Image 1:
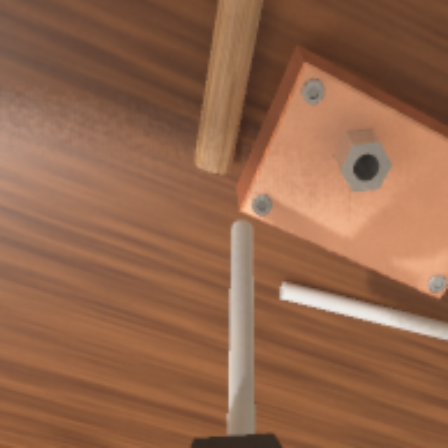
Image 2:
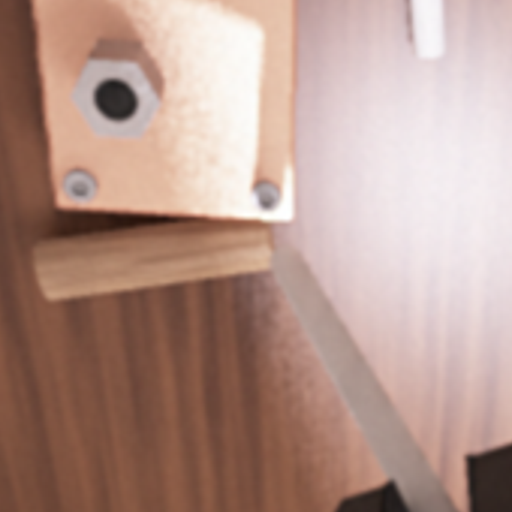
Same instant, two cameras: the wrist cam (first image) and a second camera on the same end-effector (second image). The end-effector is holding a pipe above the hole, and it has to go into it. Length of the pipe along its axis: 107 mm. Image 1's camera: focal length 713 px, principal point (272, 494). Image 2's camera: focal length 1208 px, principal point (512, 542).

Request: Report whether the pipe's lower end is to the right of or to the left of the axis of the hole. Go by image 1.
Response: Left

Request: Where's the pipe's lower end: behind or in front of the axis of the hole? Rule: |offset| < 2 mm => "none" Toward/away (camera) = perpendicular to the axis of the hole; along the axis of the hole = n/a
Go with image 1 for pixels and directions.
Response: Behind

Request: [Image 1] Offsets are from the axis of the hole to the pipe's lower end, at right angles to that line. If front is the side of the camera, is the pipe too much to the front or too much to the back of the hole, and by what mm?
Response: Too much to the back, 3.7 mm.

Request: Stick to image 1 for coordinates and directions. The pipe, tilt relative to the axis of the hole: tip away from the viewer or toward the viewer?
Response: Toward

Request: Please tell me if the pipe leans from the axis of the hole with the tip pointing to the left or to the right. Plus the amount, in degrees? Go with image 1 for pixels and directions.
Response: 7° right

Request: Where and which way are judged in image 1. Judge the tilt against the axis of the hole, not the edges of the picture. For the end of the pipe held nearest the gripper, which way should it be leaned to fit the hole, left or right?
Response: right

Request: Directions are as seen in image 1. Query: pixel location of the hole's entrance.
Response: (366, 167)

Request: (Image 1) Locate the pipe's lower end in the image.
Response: (242, 229)

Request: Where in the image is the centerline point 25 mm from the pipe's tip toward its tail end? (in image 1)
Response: (241, 284)

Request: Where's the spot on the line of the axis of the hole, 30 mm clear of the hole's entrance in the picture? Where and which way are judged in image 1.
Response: (385, 207)

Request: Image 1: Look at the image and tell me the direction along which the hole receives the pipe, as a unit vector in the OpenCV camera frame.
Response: [-0.07, -0.68, 0.73]

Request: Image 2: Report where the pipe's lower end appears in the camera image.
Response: (286, 261)

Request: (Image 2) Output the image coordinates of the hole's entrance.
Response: (115, 100)

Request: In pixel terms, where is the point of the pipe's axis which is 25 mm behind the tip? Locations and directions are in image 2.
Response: (317, 315)

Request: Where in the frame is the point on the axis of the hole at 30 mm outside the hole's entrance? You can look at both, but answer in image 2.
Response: (94, 162)

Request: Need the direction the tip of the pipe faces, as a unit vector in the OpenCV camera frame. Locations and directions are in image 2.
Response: [-0.36, -0.56, 0.74]

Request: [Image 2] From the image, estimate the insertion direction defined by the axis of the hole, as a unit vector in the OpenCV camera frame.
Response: [-0.14, -0.61, 0.78]

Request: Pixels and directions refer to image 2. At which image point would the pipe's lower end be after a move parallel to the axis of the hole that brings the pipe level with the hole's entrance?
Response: (286, 251)

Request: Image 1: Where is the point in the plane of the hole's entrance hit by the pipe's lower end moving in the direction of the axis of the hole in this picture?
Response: (241, 223)

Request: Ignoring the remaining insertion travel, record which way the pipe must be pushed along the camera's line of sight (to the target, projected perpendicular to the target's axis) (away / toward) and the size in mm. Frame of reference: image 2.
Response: Toward, 21.8 mm

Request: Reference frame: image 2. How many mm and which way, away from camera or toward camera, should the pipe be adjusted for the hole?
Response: 21.8 mm toward the camera.

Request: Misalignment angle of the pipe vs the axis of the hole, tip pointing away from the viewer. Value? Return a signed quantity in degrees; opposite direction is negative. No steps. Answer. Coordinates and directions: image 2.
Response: 5

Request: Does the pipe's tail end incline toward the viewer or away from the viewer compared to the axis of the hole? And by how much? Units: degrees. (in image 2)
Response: 5° toward
